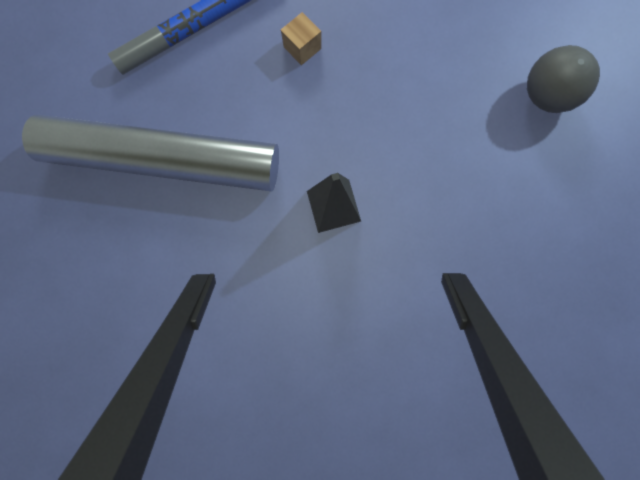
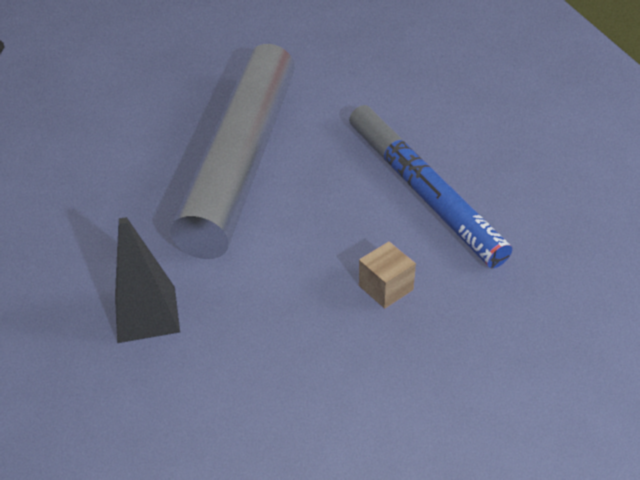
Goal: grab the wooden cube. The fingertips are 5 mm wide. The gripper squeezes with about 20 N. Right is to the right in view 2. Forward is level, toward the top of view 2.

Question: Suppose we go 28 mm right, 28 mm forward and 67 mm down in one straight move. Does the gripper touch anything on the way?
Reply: No.
